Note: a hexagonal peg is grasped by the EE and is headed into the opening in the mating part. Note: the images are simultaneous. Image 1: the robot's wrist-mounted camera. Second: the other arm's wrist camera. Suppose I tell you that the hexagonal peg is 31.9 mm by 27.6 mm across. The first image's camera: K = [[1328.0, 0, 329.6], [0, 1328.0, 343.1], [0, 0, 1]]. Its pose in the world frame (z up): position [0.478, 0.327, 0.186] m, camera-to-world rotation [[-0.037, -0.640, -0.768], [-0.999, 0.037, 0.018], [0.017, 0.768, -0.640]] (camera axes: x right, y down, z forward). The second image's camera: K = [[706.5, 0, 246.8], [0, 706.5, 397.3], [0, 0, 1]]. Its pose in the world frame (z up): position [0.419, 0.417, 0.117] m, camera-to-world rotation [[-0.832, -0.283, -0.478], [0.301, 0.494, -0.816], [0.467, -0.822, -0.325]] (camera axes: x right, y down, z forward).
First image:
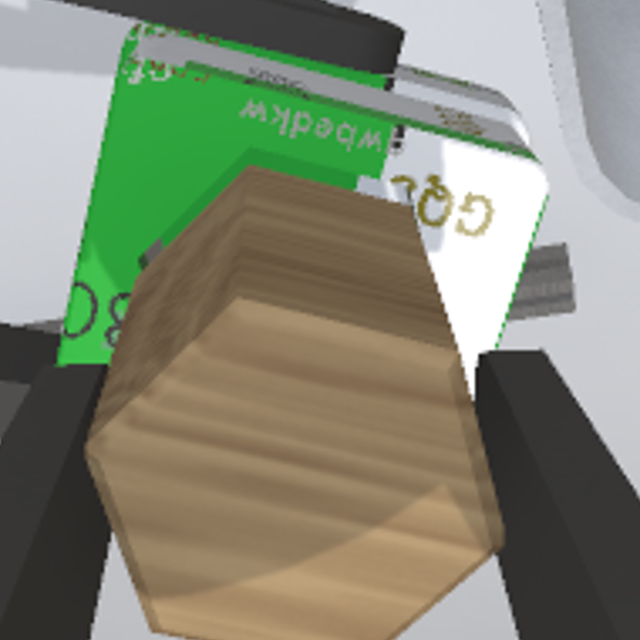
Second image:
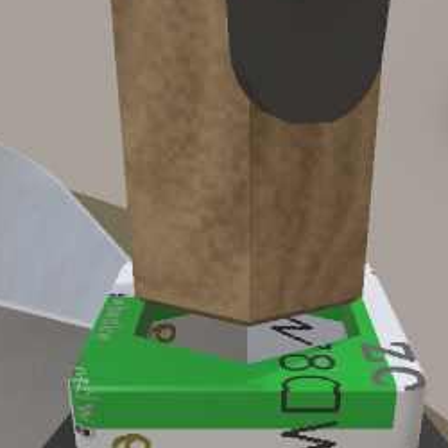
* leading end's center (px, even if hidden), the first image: (294, 312)
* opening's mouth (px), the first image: (293, 297)
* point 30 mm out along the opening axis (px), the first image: (297, 420)
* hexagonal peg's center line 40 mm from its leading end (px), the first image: (299, 503)
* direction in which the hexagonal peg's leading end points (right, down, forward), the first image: [-0.03, -0.37, 0.93]
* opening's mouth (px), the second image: (247, 310)
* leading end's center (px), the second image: (248, 283)
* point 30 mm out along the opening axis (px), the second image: (247, 64)
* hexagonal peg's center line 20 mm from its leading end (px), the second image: (248, 121)
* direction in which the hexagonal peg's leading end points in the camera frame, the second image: [0.00, 0.88, 0.48]
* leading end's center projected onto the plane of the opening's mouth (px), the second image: (248, 310)
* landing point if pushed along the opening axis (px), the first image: (293, 299)
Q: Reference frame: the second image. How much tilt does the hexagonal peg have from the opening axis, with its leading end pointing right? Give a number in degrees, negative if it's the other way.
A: 0.0
